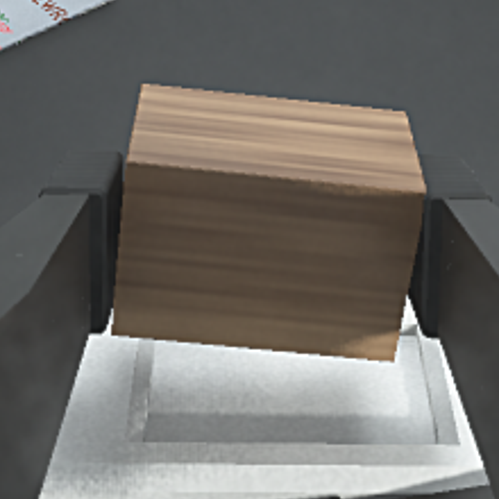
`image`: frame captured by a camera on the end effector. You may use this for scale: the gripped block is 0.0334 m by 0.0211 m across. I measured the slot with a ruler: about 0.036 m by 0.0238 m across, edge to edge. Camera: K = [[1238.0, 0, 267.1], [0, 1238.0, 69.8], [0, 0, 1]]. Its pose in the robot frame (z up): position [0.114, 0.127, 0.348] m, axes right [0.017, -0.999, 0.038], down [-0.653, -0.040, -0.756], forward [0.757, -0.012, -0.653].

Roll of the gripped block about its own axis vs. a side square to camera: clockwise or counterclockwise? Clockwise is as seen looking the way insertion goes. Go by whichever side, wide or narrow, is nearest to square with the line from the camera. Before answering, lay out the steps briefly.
Across its leading end, its midline runs from (119, 286) to (385, 312)
Square to the camera, that would run from (121, 280) to (385, 317)
So it's rolled about 4° counterclockwise
Answer: Counterclockwise
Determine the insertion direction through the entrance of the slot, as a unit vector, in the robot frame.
[-0.27, -0.02, -0.96]
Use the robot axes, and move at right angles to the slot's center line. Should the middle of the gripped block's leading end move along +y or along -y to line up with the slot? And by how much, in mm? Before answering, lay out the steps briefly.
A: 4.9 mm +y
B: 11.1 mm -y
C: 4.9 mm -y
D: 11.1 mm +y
Move right ≈ 4.9 mm, along [-0.01, -1.00, 0.02]
Move to the far side ≈ 0.7 mm, along [0.96, -0.01, -0.27]
y: 4.9 × -1.0 + 0.7 × -0.01 = -4.9 mm
Answer: C
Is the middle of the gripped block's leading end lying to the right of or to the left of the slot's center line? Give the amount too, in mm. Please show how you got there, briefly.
Leading end at (253, 299), slot at (289, 368)
Gap along the axis ≈ 11.2 mm
Pushed straight in, it lands at (252, 370)
Its miss has a component of 37.7 px left
Scale that way ≈ 7.76 px/mm
Offset = 37.7 / 7.76 = 4.9 mm
Answer: Left, 4.9 mm
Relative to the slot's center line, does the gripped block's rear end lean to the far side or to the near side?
Far side
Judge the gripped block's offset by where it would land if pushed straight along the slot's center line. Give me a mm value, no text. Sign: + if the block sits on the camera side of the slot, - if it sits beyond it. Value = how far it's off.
0.7
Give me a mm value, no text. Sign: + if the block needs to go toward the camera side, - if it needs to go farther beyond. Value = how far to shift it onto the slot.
-0.7
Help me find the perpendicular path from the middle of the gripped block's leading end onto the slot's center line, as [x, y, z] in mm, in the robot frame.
[0.6, -4.9, -0.1]
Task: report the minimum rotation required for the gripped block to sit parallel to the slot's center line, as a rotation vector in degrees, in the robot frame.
[-6, -2, 2]
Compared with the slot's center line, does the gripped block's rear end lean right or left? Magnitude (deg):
Right, 6°
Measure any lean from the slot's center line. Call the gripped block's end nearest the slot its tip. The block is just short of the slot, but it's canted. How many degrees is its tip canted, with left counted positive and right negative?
+6°
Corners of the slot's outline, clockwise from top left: (156, 311), (418, 314), (441, 433), (142, 430)
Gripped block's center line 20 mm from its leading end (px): (273, 157)
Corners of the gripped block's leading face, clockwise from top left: (127, 241), (377, 266), (394, 363), (110, 336)
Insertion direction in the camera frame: [-0.02, 0.90, 0.43]
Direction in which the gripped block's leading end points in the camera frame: [-0.12, 0.91, 0.39]
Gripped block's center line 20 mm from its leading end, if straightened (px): (255, 159)
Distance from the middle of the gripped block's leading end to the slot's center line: 4.9 mm
